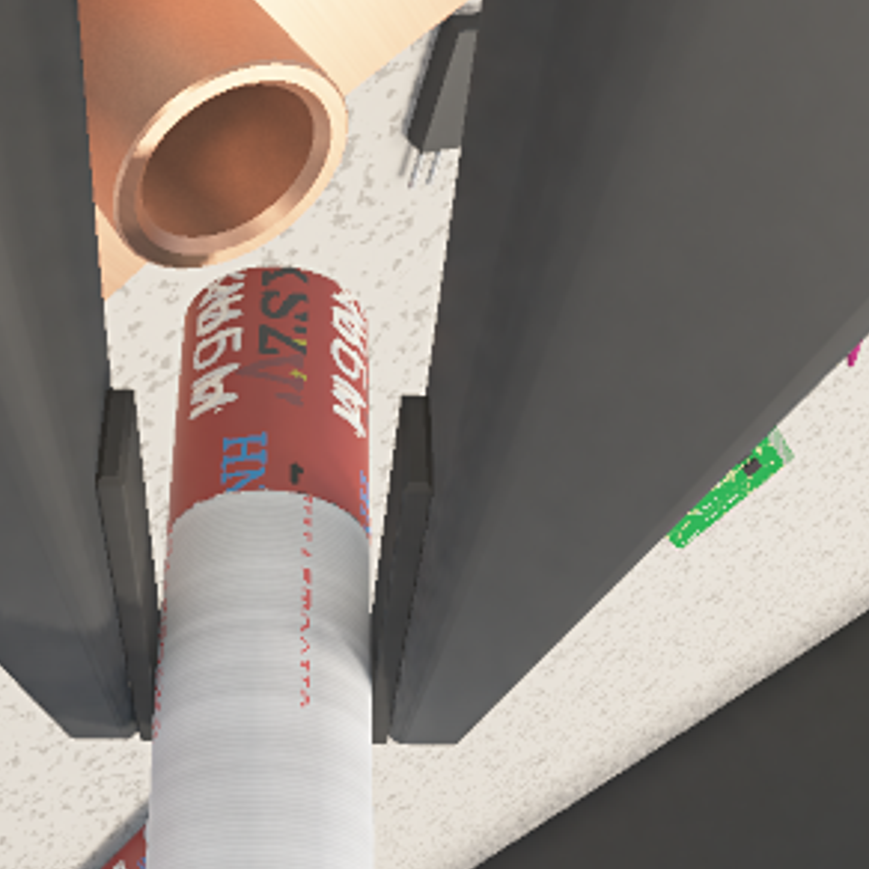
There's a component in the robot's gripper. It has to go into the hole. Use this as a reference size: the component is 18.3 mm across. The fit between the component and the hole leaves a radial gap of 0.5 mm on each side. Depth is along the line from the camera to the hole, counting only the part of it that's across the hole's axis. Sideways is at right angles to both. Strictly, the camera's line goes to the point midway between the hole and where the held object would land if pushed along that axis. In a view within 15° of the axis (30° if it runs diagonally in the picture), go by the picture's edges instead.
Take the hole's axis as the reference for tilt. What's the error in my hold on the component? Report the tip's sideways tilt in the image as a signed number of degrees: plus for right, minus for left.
27°
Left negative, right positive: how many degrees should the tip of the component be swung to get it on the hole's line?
-27°
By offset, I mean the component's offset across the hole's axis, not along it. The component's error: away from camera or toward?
Away from the camera.
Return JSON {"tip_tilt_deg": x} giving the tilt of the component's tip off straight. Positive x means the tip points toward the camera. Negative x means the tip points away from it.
{"tip_tilt_deg": -15}
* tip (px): (276, 326)
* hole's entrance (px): (235, 170)
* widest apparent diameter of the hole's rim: 194 px
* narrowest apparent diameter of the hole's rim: 125 px
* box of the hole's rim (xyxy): [147, 91, 319, 244]
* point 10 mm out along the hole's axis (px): (284, 230)
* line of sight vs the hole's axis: 49 degrees
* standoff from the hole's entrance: 12.3 mm
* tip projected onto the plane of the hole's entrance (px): (218, 250)
